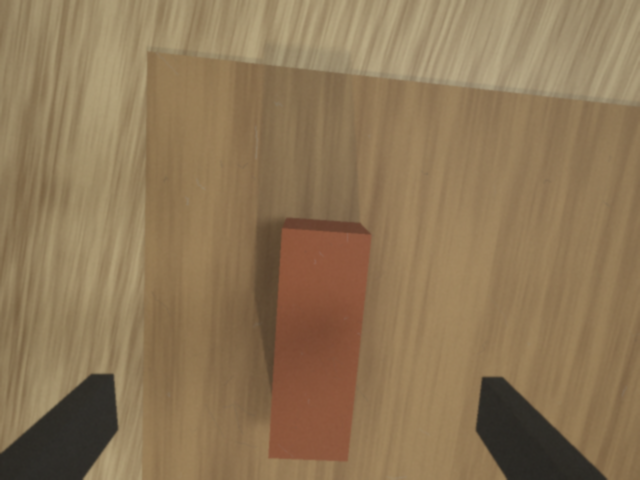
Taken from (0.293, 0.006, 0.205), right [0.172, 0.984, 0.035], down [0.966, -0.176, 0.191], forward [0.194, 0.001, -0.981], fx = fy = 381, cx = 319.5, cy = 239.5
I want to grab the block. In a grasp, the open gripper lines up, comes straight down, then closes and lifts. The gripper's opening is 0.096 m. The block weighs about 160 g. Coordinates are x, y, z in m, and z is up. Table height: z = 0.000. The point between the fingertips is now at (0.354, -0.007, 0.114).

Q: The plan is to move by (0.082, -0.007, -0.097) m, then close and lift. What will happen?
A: It's held firmly, and lifts cleanly.
